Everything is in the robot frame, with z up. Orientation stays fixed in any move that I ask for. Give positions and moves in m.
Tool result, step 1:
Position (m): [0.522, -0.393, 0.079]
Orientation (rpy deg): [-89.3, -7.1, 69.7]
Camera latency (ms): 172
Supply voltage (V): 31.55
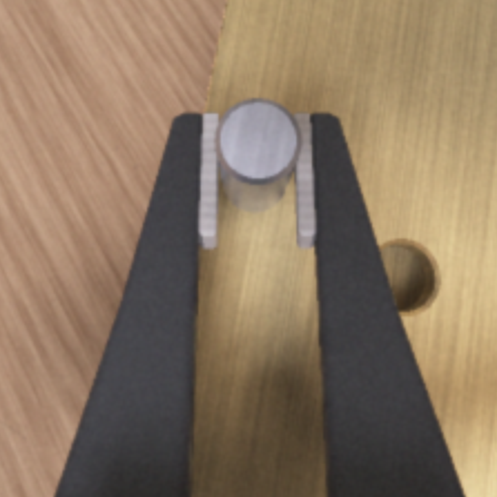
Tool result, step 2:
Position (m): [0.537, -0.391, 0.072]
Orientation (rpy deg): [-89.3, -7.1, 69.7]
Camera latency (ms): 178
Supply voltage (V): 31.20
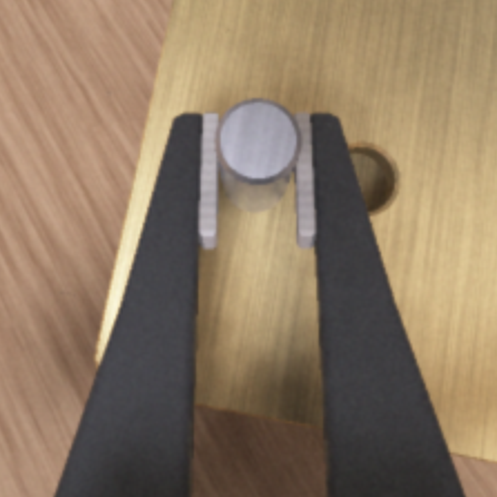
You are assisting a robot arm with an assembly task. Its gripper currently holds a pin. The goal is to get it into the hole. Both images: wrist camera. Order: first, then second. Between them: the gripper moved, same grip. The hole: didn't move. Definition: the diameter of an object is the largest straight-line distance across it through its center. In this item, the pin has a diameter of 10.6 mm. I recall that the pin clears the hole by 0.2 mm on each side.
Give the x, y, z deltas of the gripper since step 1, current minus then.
[0.015, 0.002, -0.007]
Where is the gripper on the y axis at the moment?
-0.391
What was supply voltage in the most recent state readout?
31.20 V
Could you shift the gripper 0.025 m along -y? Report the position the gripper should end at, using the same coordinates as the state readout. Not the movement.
[0.537, -0.416, 0.072]
